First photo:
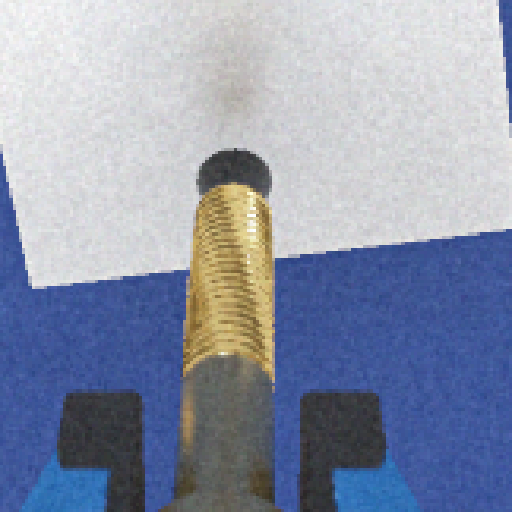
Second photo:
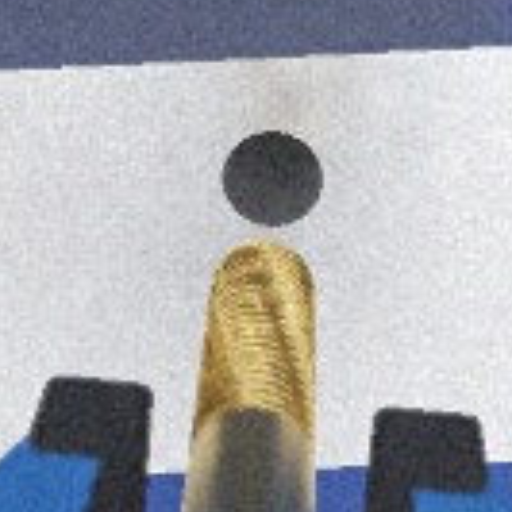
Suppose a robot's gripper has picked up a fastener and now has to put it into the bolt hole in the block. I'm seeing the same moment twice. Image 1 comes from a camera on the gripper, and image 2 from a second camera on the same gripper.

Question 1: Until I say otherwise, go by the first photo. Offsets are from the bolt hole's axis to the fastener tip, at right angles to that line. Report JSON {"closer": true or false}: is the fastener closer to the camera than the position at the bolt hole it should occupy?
{"closer": true}
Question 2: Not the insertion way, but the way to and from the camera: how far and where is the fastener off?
4.5 mm too close to the camera
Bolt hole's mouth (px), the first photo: [234, 181]
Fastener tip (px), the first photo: [233, 216]
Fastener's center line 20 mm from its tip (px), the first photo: [230, 314]
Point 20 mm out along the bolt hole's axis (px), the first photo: [234, 265]
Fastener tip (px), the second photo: [263, 286]
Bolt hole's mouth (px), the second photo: [272, 179]
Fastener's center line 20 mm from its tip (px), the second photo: [256, 385]
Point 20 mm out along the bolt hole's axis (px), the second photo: [263, 258]
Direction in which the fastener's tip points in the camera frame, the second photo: [0.03, -0.21, 0.98]
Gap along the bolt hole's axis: 16.1 mm
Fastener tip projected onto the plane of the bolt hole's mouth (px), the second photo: [270, 221]
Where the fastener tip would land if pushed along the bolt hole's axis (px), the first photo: [233, 152]
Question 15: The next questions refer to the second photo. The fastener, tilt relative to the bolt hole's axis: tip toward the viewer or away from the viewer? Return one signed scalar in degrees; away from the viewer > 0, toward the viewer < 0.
1
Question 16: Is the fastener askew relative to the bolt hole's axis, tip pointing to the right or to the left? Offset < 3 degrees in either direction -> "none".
none
